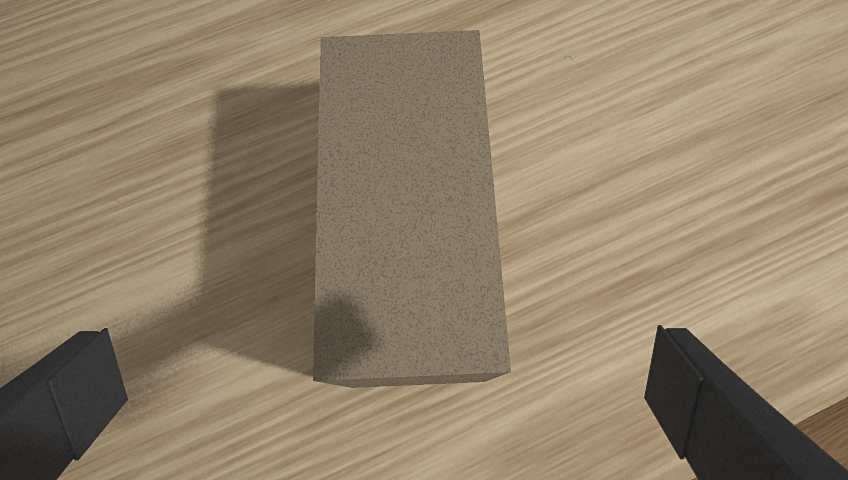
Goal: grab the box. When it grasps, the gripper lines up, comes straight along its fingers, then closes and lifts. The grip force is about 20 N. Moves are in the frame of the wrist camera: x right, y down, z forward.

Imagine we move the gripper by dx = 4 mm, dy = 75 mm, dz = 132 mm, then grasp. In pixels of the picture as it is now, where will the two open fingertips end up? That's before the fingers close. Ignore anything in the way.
(298, 456) and (532, 455)

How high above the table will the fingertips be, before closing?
20 mm

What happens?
The fingers miss it, and close on air.
